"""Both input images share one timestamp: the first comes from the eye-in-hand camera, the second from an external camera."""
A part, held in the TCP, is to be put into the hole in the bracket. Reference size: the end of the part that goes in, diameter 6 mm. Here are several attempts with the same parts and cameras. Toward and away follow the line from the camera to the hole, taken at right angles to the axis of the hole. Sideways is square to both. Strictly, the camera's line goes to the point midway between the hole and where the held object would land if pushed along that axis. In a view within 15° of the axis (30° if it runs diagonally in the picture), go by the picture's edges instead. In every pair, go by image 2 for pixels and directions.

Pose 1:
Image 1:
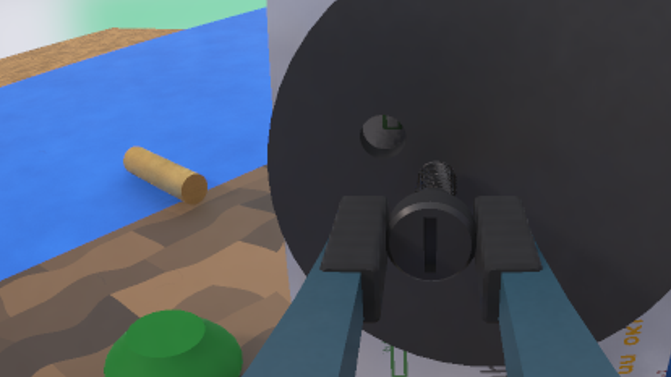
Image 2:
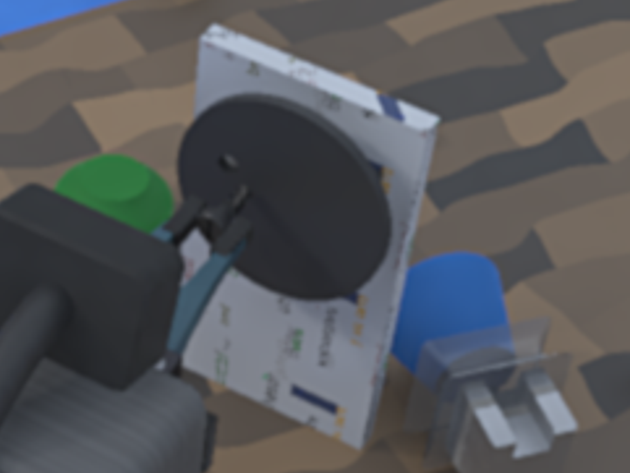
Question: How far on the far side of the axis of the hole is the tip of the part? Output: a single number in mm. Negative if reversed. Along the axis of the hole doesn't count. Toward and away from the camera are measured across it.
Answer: +1.5

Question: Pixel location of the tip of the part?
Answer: [245, 192]

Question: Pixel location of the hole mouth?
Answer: [228, 165]

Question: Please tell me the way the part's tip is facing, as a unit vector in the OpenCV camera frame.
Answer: [0.56, -0.65, 0.51]

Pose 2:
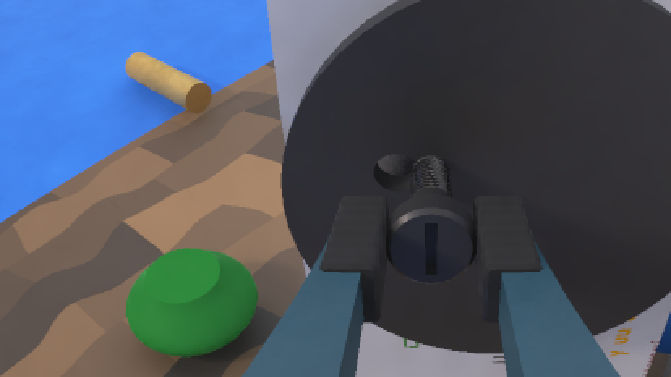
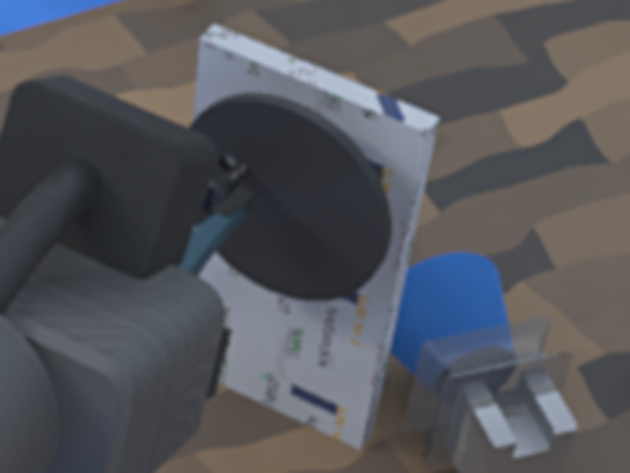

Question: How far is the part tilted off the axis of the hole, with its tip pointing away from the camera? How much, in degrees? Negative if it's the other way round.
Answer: +9

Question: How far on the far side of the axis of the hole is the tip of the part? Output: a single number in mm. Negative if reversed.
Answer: -3.0

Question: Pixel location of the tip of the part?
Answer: [241, 170]

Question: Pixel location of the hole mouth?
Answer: [228, 165]

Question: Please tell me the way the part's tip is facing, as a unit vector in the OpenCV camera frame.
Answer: [0.51, -0.57, 0.65]

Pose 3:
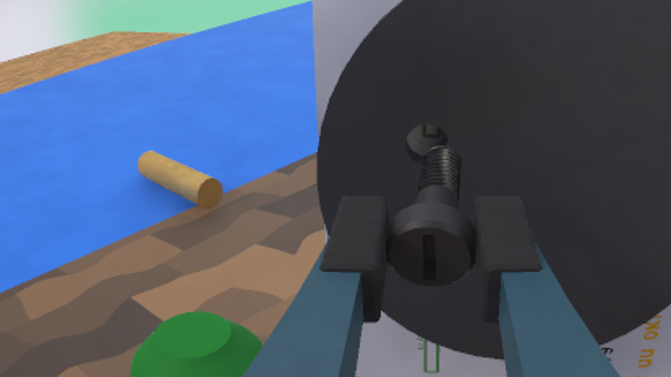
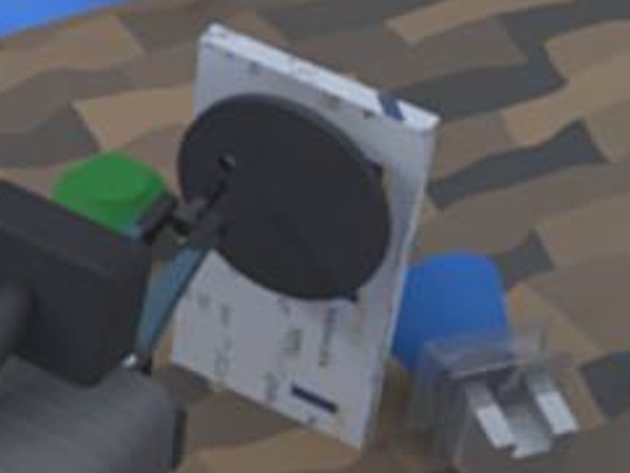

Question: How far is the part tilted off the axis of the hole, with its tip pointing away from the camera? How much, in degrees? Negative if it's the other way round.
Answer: -14

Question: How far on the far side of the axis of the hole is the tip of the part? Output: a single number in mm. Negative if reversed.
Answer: -1.7

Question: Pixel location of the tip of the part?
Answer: [220, 182]

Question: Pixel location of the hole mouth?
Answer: [228, 165]

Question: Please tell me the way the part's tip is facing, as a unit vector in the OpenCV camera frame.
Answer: [0.59, -0.75, 0.29]
